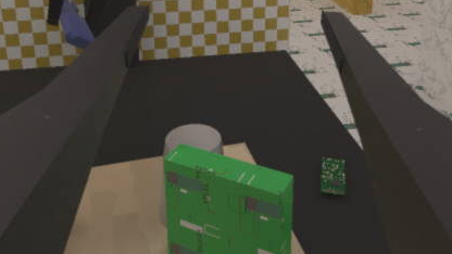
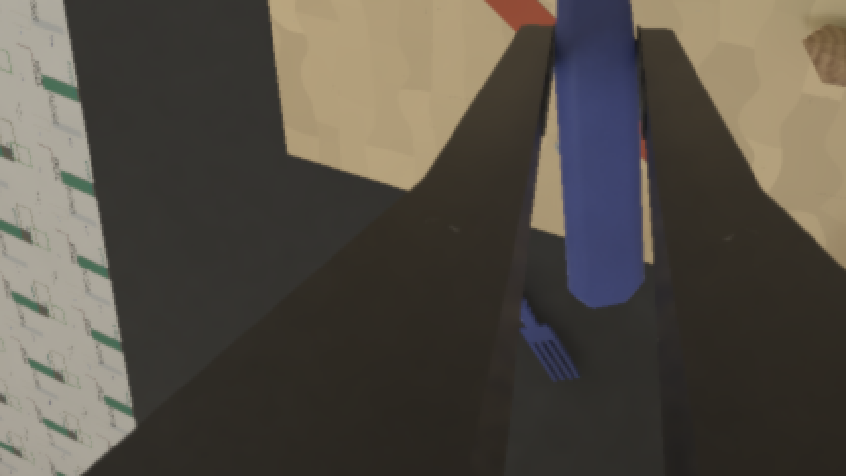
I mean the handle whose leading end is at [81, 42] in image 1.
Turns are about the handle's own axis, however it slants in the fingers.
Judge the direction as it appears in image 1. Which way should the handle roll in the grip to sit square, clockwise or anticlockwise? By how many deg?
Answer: Anticlockwise, 14°
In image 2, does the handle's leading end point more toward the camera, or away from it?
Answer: Away
